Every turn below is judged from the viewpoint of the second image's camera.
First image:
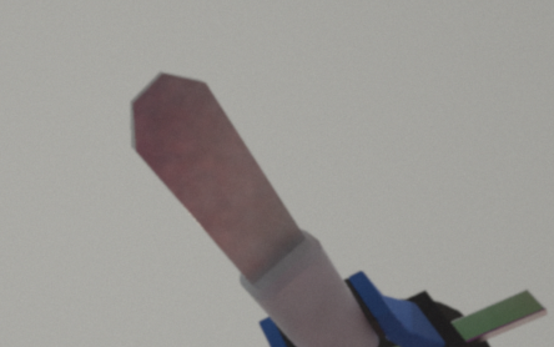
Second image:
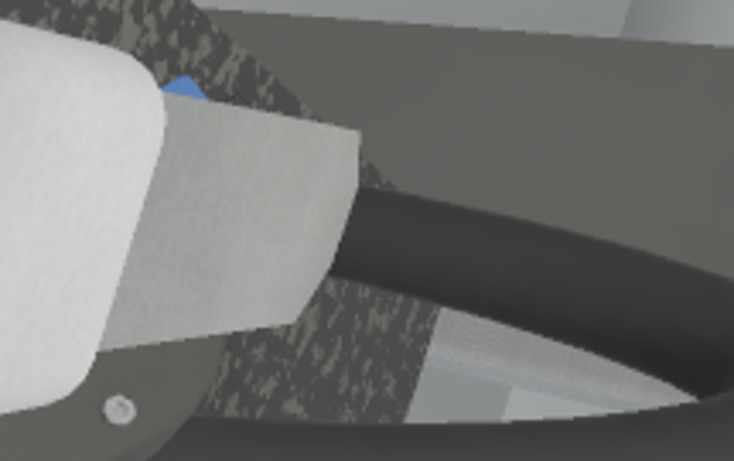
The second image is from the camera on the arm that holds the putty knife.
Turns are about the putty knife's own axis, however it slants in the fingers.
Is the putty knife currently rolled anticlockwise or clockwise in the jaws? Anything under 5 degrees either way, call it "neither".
Clockwise

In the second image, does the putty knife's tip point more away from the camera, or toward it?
Away
